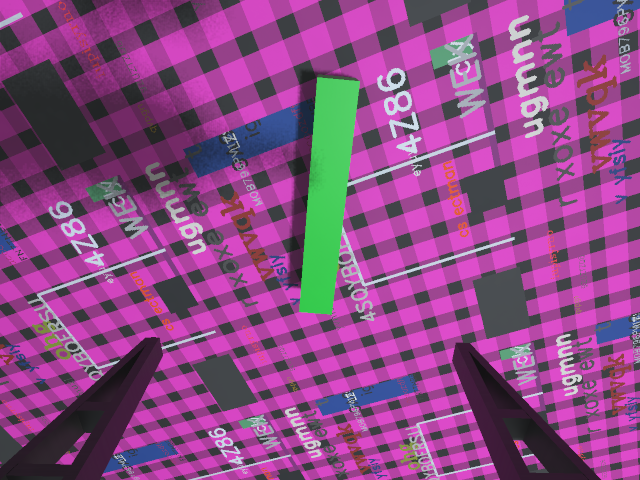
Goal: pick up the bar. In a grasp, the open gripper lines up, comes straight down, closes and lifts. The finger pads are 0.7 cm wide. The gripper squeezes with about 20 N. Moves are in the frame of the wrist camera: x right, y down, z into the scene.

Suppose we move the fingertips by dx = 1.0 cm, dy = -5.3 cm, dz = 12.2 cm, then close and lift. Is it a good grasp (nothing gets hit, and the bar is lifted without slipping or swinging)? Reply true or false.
false

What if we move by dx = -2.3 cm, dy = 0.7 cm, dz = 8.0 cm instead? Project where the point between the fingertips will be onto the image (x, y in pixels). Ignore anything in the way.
(266, 317)

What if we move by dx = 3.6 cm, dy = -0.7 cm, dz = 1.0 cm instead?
(426, 316)

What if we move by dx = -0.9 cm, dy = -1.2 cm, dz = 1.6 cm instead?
(281, 299)

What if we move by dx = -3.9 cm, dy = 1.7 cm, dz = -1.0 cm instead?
(155, 424)
